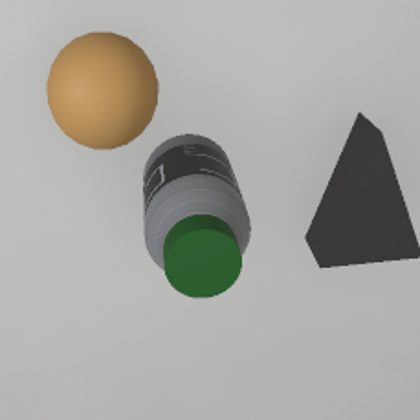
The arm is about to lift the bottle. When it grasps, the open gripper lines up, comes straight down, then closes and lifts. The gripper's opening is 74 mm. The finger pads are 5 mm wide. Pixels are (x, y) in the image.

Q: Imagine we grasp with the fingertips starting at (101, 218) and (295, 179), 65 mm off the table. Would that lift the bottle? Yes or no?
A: No
